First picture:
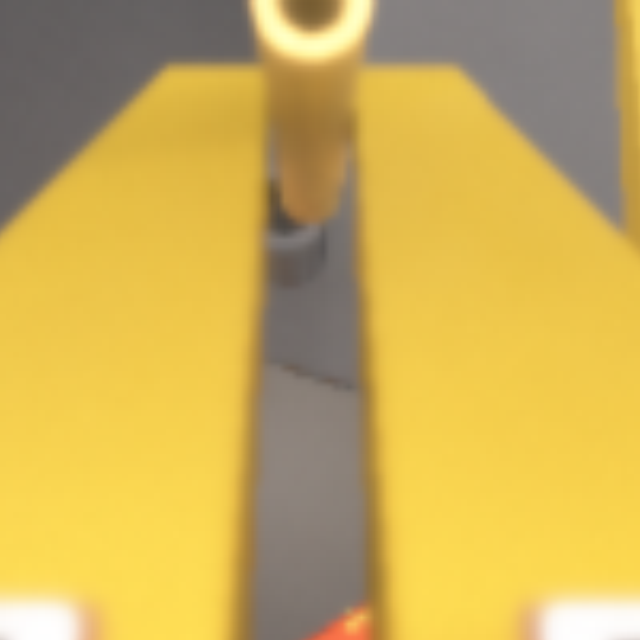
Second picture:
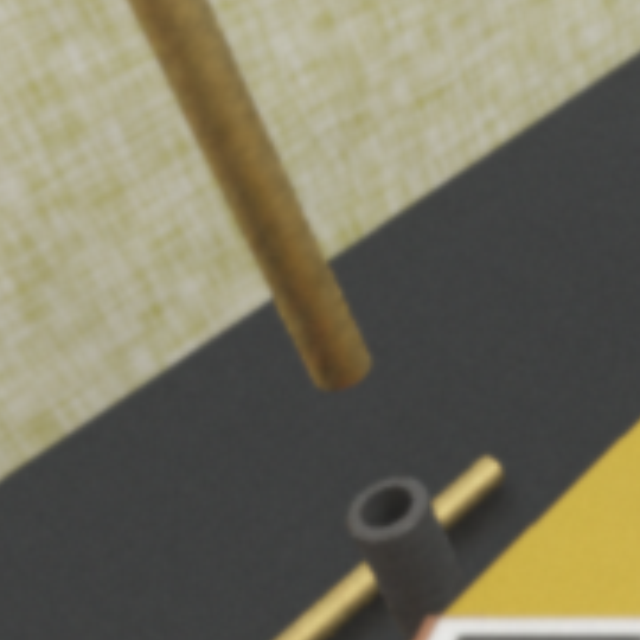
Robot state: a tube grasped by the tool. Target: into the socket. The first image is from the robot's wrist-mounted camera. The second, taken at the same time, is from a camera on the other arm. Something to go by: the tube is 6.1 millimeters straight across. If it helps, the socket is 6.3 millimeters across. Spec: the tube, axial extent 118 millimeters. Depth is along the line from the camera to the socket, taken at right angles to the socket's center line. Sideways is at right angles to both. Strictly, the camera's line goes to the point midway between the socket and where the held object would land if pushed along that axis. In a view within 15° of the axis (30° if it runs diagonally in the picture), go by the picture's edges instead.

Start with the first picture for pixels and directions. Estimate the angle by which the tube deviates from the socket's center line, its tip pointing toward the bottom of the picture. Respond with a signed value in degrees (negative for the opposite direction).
-1
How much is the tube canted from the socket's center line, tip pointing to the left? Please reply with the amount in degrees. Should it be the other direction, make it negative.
0
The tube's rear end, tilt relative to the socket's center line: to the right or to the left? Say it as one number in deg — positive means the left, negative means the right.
0
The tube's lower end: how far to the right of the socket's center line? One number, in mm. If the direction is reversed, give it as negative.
3
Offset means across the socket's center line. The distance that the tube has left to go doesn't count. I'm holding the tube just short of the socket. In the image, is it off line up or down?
down
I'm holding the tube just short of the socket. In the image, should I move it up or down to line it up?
up
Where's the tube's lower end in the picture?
x=311, y=192
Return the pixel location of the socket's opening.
x=283, y=206
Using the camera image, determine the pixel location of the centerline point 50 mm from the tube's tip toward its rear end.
x=311, y=138
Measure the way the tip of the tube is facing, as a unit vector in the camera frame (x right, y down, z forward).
[-0.01, 0.23, 0.97]
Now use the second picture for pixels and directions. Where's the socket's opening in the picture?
x=386, y=506
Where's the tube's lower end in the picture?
x=342, y=369
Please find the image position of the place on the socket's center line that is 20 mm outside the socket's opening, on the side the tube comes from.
x=330, y=386
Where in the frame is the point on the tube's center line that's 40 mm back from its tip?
x=193, y=53
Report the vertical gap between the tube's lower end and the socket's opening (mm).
23 mm
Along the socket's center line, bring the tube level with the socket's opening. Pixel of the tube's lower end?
x=407, y=512
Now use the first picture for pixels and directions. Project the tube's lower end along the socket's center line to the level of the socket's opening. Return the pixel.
x=311, y=213
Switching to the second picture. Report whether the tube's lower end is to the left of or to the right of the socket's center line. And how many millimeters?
right, 2 mm
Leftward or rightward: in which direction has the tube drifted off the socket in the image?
Rightward
